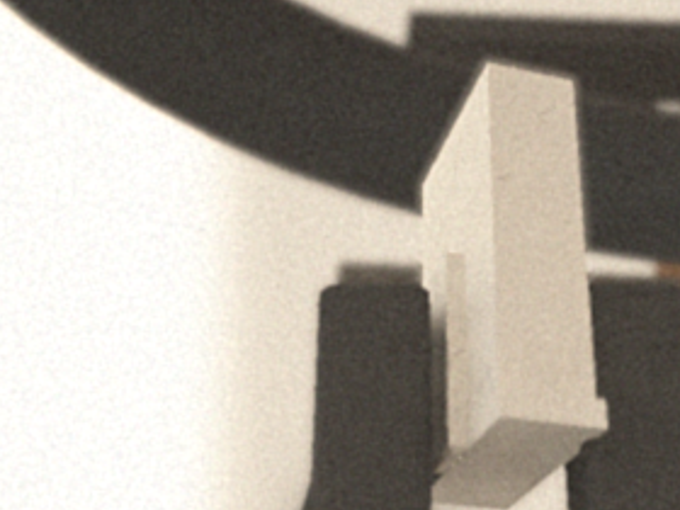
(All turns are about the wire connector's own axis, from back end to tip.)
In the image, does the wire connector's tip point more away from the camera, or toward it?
Away

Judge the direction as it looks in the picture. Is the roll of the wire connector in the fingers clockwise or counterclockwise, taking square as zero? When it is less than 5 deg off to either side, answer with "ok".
Clockwise

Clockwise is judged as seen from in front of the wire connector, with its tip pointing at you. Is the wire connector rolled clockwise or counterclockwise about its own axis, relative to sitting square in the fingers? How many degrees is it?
Counterclockwise, 17 deg

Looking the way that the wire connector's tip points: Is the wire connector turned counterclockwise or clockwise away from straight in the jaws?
Clockwise

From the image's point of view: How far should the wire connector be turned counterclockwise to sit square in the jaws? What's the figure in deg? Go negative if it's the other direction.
17
